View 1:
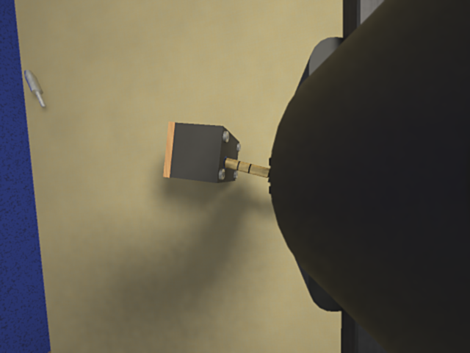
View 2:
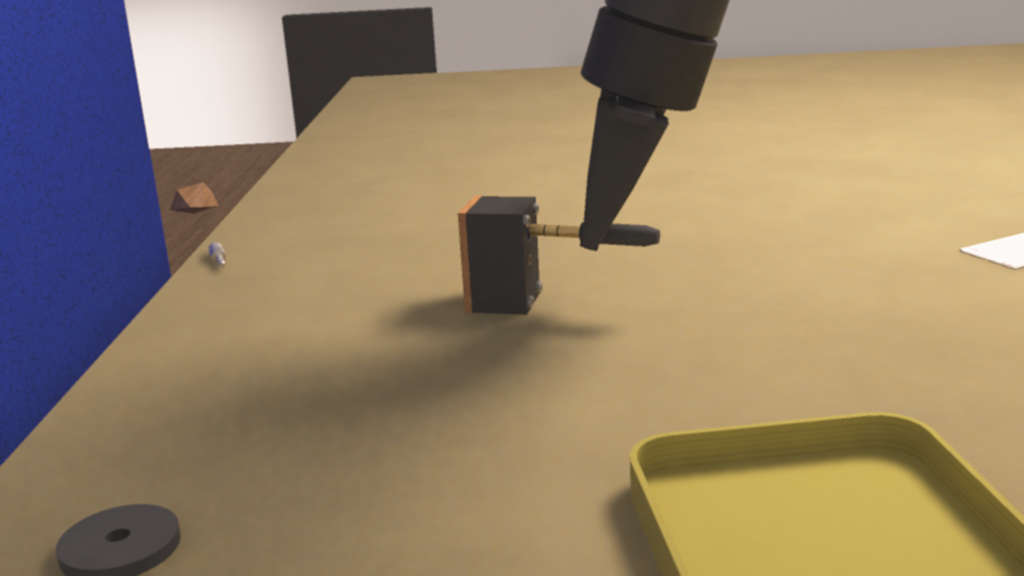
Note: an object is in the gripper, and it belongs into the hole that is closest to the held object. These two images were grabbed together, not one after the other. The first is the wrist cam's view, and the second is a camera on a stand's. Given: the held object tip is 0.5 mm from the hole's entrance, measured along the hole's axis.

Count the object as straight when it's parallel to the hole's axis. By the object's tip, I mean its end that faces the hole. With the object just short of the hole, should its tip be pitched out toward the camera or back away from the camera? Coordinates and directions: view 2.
Out toward the camera

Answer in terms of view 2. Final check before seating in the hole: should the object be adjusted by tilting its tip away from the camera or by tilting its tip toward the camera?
It should be adjusted by tilting its tip 8° toward the camera.

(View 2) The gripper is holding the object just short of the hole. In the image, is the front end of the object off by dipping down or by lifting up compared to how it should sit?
up

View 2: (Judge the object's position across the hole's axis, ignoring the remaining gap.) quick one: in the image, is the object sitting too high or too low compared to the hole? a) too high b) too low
a

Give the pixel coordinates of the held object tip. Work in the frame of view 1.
(225, 162)

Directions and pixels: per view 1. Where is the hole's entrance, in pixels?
(225, 163)

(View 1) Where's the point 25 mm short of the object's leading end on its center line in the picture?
(262, 171)

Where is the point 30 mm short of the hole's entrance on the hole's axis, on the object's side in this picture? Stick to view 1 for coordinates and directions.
(270, 167)

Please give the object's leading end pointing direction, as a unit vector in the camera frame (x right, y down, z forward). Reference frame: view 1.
[-0.95, -0.25, 0.19]

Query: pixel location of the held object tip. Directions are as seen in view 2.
(529, 229)

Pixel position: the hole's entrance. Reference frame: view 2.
(528, 233)

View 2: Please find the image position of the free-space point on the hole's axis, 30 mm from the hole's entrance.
(583, 234)

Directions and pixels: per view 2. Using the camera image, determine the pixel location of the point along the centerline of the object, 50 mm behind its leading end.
(618, 234)

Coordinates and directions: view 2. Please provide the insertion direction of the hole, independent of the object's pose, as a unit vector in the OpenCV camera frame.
[-0.97, -0.03, 0.24]

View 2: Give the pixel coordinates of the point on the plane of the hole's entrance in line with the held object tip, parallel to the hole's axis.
(528, 229)

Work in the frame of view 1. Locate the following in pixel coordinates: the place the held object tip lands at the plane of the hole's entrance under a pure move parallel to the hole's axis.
(224, 162)

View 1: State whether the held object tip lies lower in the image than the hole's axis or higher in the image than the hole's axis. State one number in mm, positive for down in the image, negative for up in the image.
-0.4
